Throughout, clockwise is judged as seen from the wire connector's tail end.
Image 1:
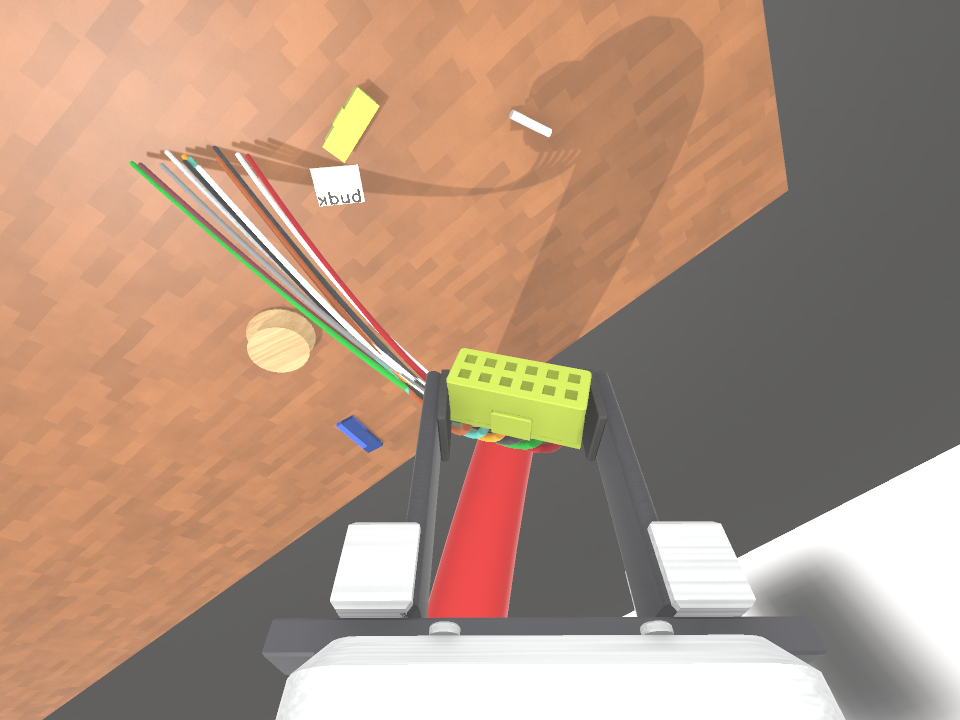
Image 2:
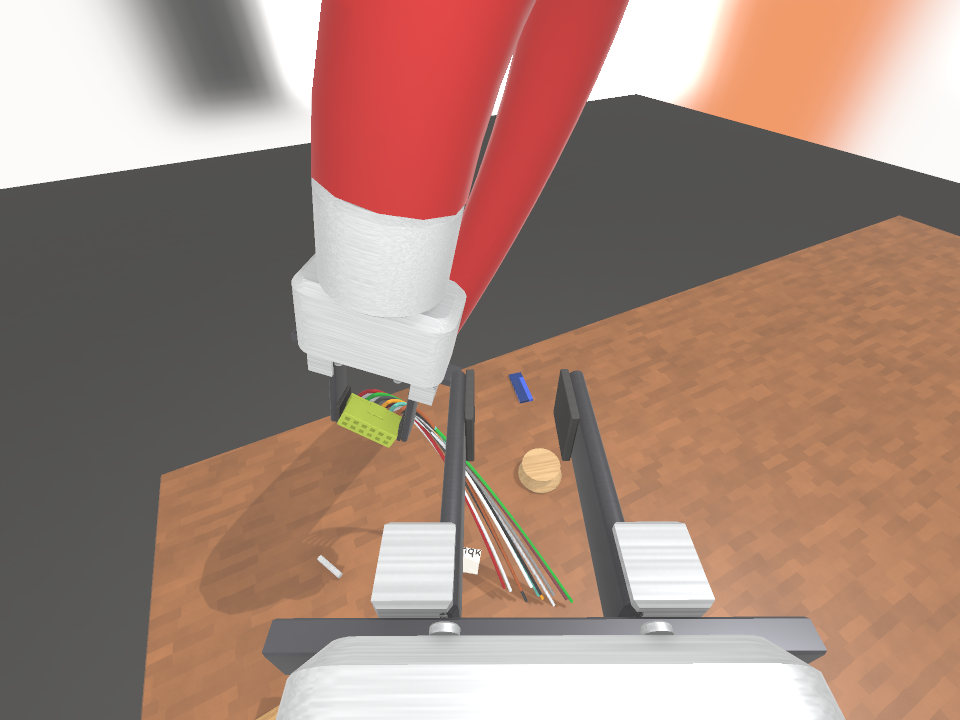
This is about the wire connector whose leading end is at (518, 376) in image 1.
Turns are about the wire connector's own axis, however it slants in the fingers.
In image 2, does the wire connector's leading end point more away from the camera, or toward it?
toward
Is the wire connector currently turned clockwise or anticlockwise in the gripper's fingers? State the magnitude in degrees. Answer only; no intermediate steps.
anticlockwise, 17 deg
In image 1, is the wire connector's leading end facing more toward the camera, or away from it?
toward
